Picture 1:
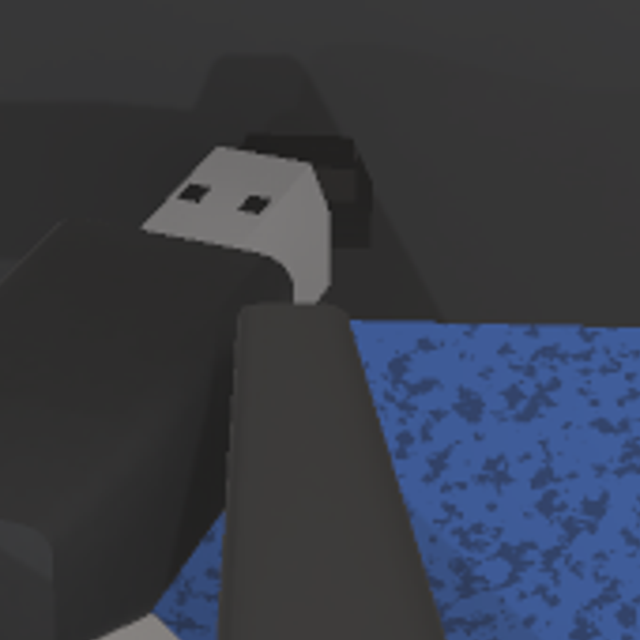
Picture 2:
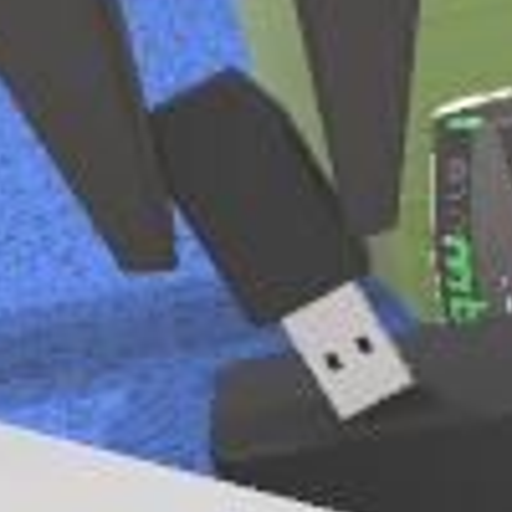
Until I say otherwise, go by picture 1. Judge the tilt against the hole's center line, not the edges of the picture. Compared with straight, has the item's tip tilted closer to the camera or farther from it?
Farther from the camera.
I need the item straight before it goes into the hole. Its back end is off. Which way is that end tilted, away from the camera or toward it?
Toward the camera.
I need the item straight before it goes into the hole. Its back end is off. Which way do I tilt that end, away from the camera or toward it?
Away from the camera.
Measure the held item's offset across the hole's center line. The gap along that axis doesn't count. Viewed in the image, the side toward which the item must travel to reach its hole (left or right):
Right
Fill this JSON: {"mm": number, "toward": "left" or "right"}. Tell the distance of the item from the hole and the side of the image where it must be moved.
{"mm": 1.8, "toward": "right"}
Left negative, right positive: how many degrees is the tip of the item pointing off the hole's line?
20°
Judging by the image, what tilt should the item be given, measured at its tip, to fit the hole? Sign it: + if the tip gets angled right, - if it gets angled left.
-20°
